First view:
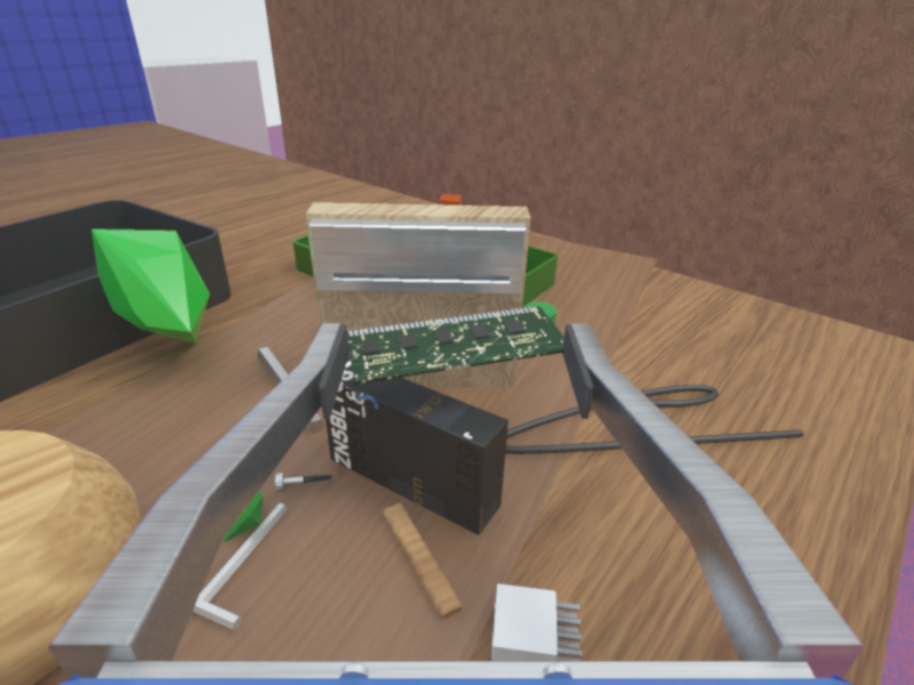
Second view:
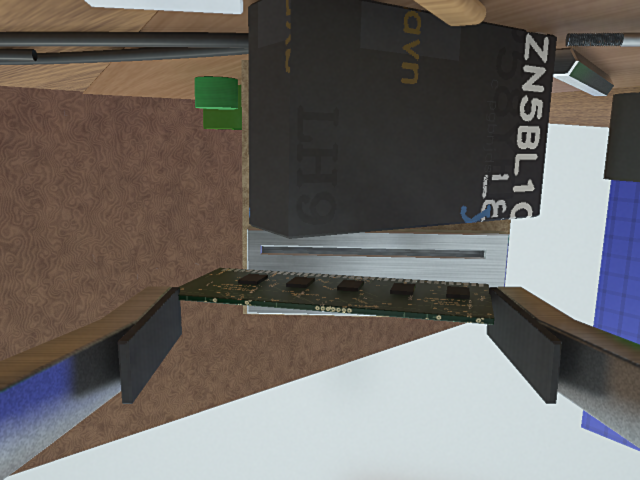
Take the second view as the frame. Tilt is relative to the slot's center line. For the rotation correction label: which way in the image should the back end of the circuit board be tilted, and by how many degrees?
Right, 15°
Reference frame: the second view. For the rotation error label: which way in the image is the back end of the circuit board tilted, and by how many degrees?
Left, 15°
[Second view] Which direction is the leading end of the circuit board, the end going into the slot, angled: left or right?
right
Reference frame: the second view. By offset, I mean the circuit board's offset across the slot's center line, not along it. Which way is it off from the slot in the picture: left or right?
Left
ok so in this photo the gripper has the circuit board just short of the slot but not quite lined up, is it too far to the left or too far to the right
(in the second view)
too far to the left
